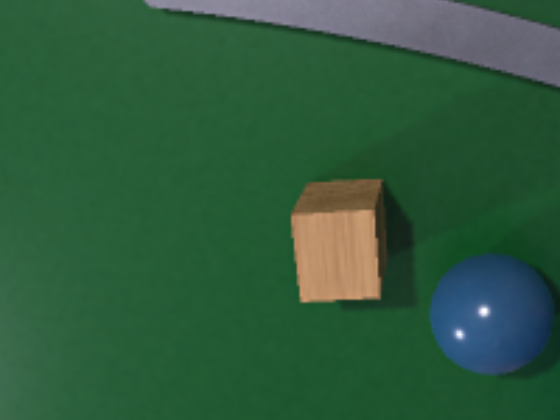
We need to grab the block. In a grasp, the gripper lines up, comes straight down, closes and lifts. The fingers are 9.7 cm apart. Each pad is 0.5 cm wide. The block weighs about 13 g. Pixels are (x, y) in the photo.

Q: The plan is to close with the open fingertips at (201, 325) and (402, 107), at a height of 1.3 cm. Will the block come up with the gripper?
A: No
